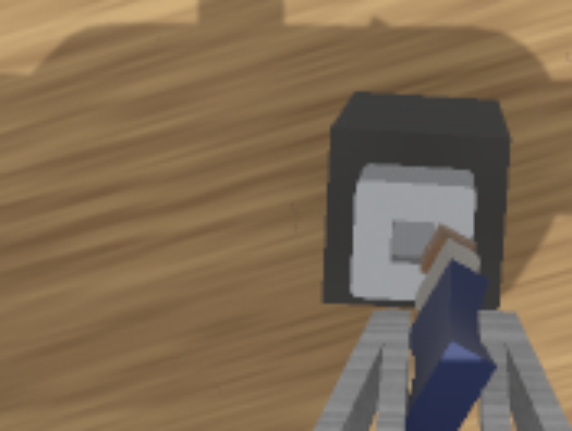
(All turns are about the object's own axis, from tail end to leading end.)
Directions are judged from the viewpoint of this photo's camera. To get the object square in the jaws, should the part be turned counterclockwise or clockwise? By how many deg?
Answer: 29° counterclockwise
